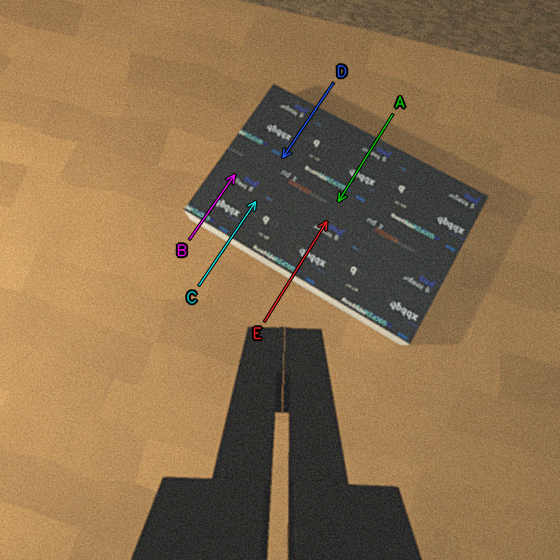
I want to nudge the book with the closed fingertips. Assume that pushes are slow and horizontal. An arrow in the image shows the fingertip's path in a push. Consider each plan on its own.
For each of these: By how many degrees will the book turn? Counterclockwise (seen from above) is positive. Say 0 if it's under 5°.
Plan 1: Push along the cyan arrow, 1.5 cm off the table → -18
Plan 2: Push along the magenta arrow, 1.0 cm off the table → -24
